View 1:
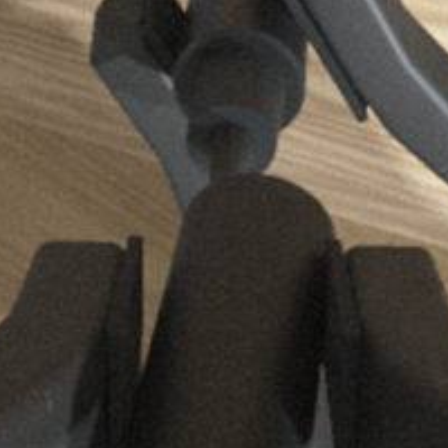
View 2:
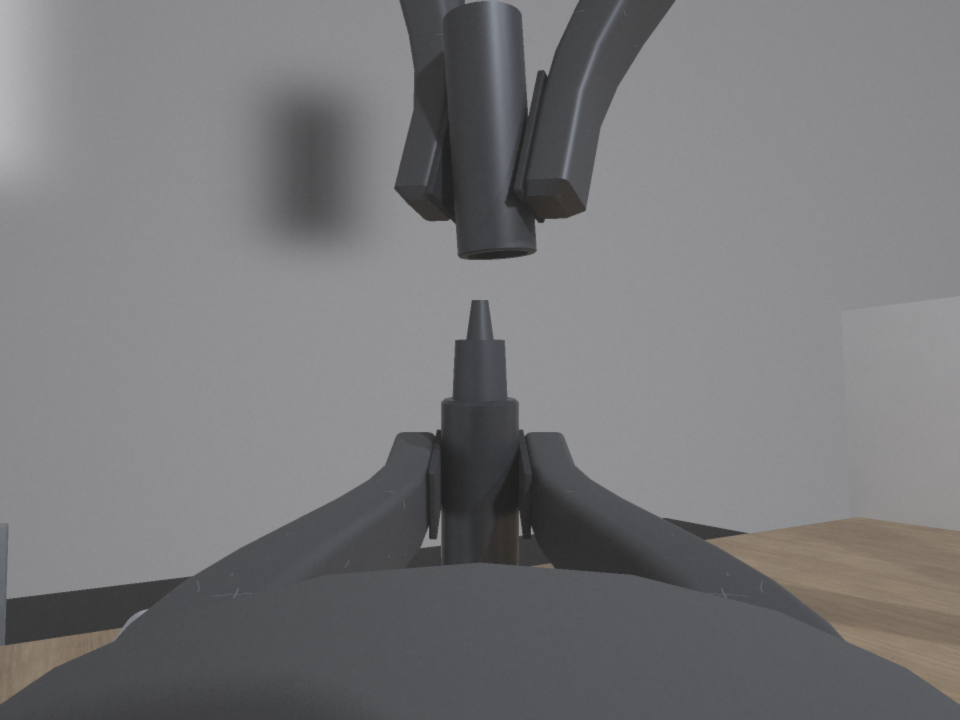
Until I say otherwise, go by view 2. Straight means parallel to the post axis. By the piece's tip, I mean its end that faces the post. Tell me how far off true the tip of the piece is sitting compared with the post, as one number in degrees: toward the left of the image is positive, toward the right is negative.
-3.8°

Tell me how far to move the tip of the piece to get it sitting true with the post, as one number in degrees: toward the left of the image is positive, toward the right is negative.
3.8°

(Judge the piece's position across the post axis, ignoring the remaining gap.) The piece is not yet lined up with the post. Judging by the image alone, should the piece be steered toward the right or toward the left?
Toward the left

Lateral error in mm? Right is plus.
3 mm

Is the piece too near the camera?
Yes

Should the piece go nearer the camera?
No

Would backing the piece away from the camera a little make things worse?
No
